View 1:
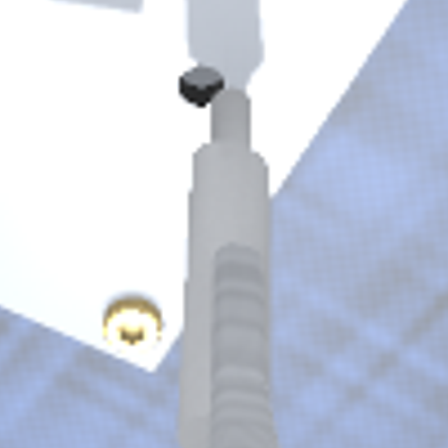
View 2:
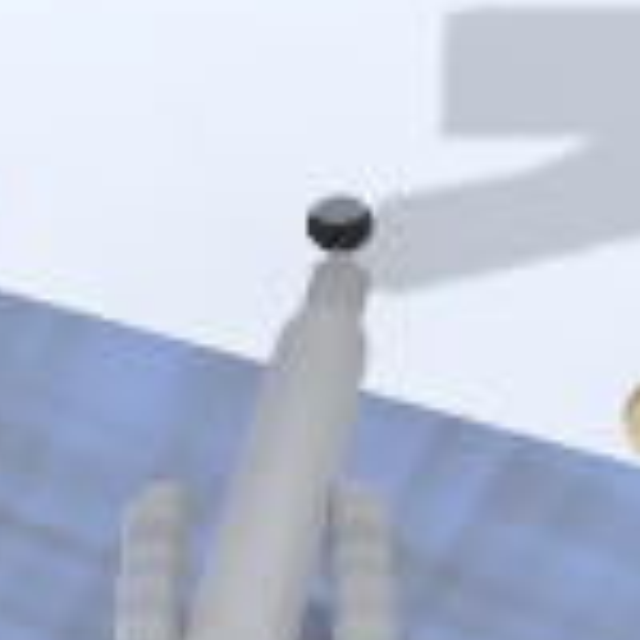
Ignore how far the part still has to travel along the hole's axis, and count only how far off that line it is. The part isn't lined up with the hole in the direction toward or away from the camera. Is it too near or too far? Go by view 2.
Too far
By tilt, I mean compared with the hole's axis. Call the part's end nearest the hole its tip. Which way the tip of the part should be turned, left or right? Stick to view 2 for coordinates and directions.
It should be turned to the left.
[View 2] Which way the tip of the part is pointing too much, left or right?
It points too much to the right.
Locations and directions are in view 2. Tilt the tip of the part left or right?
Left
